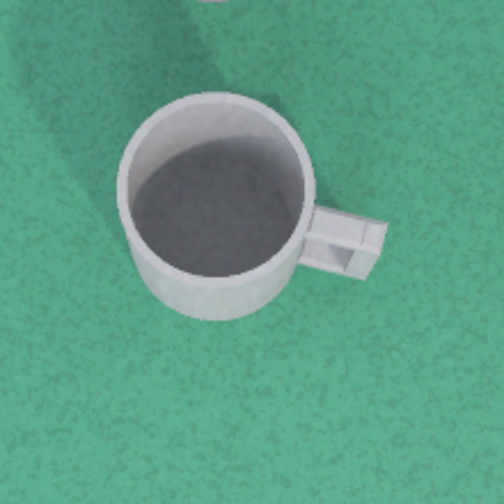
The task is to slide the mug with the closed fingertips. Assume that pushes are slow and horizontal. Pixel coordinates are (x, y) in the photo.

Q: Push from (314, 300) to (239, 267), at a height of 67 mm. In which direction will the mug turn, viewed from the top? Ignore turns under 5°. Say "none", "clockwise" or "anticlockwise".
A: clockwise
